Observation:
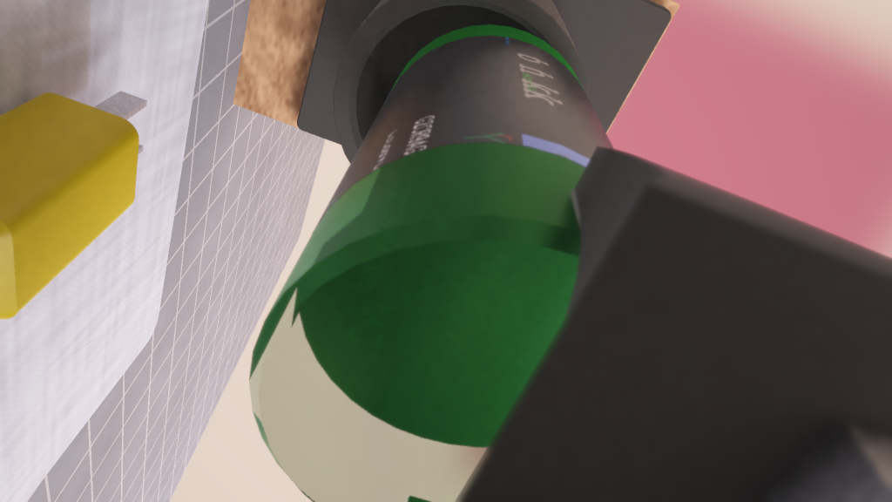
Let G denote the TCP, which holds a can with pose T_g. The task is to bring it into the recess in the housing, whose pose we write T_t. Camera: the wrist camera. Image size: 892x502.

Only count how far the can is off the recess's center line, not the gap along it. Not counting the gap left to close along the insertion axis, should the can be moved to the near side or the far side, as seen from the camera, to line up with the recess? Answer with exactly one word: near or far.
near

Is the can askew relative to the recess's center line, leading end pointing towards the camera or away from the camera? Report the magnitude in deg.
away, 3°
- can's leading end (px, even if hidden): [486, 128]
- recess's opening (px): [459, 119]
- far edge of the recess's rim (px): [454, 210]
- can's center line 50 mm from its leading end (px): [484, 192]
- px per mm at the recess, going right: 3.0
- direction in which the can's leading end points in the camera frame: [0.06, -0.51, 0.86]
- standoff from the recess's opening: 2 mm
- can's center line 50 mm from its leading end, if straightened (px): [484, 201]
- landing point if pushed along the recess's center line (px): [486, 126]
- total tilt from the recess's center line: 3°
